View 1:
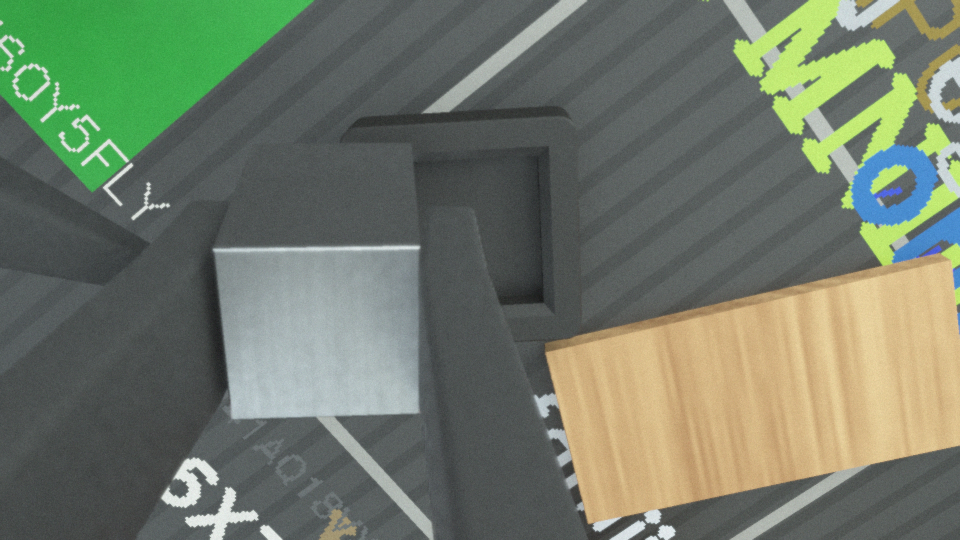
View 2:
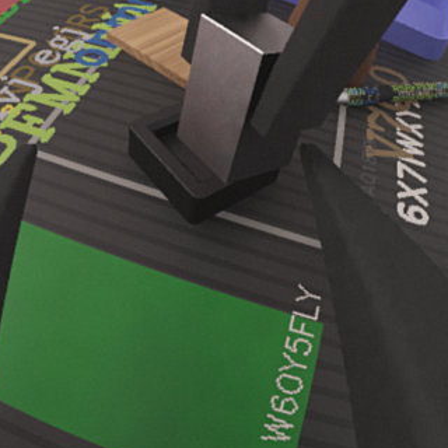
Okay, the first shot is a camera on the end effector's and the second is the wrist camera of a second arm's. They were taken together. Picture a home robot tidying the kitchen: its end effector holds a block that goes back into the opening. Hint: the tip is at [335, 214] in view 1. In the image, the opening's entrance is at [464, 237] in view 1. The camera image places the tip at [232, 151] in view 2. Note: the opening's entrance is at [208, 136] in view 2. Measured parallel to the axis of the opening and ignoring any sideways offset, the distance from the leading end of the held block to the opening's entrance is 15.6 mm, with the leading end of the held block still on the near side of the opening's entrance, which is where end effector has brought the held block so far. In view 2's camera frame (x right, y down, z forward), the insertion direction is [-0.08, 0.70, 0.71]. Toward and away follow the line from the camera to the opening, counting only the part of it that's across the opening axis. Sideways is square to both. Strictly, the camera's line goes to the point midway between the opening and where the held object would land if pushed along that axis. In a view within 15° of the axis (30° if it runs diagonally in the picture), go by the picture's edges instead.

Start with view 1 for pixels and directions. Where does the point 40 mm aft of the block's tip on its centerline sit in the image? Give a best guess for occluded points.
[322, 333]
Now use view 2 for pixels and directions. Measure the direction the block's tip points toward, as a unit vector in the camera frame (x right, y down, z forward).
[-0.16, 0.81, 0.57]
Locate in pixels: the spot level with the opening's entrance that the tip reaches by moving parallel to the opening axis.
[224, 183]
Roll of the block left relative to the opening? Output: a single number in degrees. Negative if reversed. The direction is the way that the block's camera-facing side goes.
+5
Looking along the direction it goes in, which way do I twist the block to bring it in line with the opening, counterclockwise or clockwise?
Twist it 5° counterclockwise.
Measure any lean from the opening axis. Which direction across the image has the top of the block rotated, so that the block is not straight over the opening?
Right
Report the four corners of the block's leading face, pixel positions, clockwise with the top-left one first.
[176, 136], [238, 123], [288, 166], [225, 185]
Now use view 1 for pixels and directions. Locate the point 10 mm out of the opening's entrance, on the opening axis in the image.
[462, 252]
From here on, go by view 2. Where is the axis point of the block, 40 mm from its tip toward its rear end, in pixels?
[265, 33]
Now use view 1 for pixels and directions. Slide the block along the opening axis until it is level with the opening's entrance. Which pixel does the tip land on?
[349, 194]
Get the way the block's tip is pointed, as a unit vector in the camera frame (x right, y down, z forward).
[-0.09, -0.45, 0.89]
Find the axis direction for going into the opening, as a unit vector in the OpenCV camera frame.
[0.01, -0.30, 0.95]
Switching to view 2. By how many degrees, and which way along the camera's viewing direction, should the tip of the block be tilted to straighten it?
11° away from the camera
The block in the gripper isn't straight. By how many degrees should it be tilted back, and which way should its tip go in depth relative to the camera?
11°, tip away from the camera
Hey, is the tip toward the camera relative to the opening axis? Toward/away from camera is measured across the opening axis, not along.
yes
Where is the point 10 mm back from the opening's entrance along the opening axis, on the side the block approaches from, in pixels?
[211, 116]
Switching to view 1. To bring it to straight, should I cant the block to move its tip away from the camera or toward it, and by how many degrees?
Tip away from the camera, 7°
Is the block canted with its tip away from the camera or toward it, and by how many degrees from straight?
Tip toward the camera, 7°
